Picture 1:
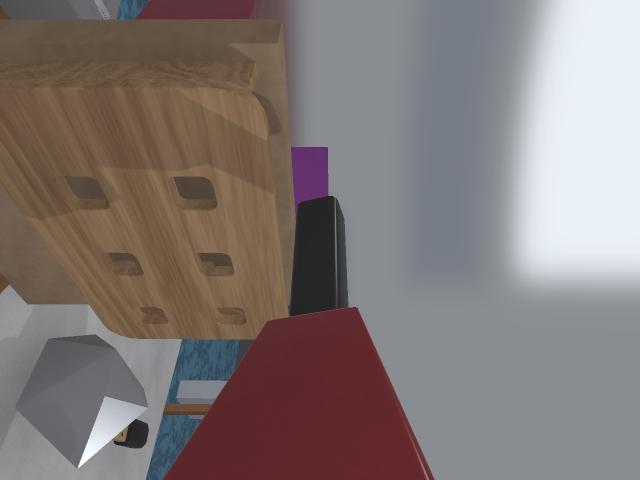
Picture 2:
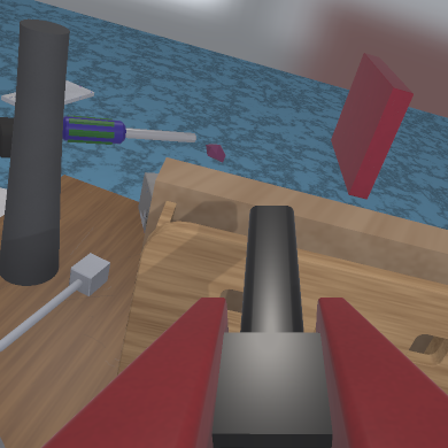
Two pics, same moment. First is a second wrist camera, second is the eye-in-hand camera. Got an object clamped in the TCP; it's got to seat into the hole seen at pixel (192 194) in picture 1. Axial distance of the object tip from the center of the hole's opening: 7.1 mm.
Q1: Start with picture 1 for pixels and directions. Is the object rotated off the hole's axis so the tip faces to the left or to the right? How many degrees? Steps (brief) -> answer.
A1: Tip at x=321, y=213
20 mm back along its center line: x=320, y=277
If it were straight, that would be at x=320, y=277
The difference has a component of 0.0 px to the right
At about 4.58 px/mm, that's 0.0 / 4.58 = 0.0 mm
Its tail end leans asin(0.0 / 20) = 0° that way
Final answer: 0°
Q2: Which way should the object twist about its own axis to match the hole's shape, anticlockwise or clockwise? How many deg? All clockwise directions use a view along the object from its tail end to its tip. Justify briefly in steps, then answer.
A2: Across its tip, its midline runs from x=301, y=218 to x=341, y=209
Matched to the hole, that would run from x=300, y=213 to x=341, y=213
So it's rolled about 16° anticlockwise
Final answer: clockwise, 16°
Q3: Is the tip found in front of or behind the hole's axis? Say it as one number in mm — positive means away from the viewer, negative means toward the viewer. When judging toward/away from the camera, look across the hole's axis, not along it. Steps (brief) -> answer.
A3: Picture 1: tip at x=321, y=213, hole at x=192, y=194
Picture 2: tip at x=271, y=224, hole at x=237, y=307
Let g be the gap along the axis, d the offset away from picture 1's camera, and s the offset to the right in picture 1
s ≈ 32.5 mm
In picture 1 it looks -5.6 mm out along the axis: 0.69 g + 0.71 d - 0.15 s = -5.6
In picture 2 it looks 6.2 mm across the axis (right is positive): 0.91 d + 0.41 s = 6.2
Solving: g = 7.0 mm, d = -7.8 mm
Final answer: -7.8
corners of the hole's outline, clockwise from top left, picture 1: x=165, y=177, x=210, y=177, x=218, y=210, x=176, y=210
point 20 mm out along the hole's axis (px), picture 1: x=173, y=252
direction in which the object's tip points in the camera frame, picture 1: [0.01, -0.73, 0.68]
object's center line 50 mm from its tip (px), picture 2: x=272, y=416
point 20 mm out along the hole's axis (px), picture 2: x=232, y=365
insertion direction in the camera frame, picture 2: [0.01, -0.46, 0.89]
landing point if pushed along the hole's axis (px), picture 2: x=271, y=209
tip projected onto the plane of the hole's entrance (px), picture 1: x=321, y=195
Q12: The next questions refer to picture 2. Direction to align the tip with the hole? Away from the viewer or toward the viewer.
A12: away
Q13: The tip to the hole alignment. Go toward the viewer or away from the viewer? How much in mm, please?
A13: away, 32.6 mm
